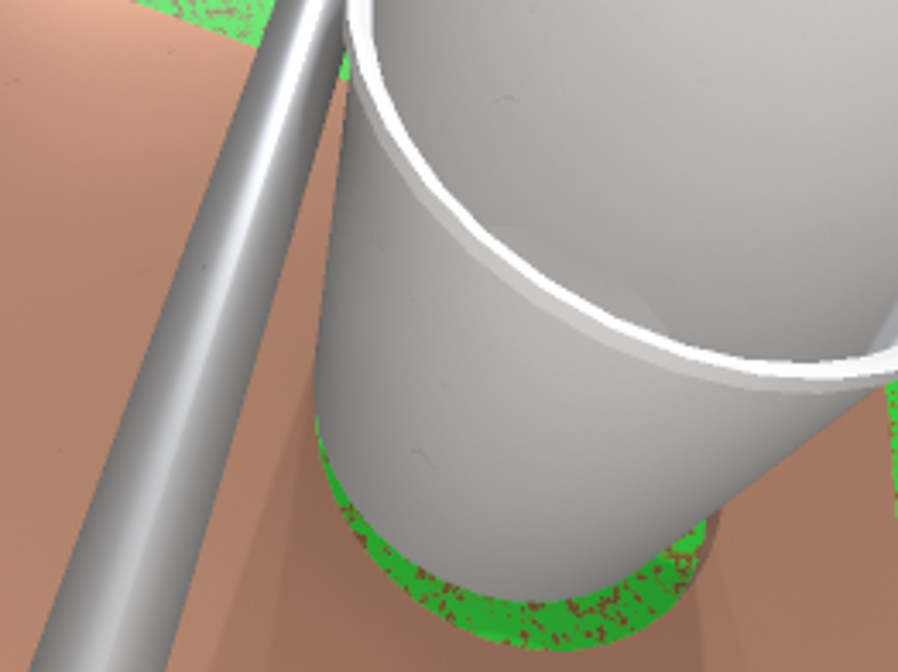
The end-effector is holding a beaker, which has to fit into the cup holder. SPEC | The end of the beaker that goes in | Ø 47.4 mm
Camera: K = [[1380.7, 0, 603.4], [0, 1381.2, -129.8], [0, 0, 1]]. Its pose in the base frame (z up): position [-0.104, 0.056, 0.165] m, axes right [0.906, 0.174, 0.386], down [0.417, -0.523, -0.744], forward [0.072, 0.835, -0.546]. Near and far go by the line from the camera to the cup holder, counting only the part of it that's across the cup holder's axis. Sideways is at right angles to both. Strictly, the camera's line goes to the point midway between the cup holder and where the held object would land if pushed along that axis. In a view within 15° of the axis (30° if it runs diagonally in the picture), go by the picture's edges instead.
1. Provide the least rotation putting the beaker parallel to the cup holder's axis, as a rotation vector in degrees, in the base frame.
[-2, 3, 0]

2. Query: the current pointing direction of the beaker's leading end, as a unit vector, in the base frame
[0.05, 0.03, -1.00]

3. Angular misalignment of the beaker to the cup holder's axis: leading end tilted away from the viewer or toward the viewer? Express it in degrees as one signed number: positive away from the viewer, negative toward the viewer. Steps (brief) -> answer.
Leading end at [514, 392]
50 mm back along its center line: [667, 116]
If it were straight, that would be at [694, 116]
The difference has a component of 14.1 px toward the viewer
At about 6.7 px/mm, that's 14.1 / 6.7 = 2.1 mm
Its back end leans asin(2.1 / 50) = 2° that way, so its leading end points away from the viewer
Answer: 2

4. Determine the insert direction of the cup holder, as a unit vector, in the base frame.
[0.00, 0.00, -1.00]

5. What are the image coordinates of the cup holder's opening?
[527, 421]

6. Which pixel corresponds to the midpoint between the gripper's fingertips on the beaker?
[644, 87]

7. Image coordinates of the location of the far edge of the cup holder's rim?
[616, 284]

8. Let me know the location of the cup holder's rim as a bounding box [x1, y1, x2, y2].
[316, 238, 722, 649]

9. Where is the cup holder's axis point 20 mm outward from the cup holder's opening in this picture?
[592, 326]

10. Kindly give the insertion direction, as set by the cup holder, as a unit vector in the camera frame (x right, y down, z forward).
[-0.39, 0.74, 0.55]

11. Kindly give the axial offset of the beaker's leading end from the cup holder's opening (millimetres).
3.3

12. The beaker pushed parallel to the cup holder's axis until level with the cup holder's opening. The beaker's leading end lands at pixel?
[504, 407]
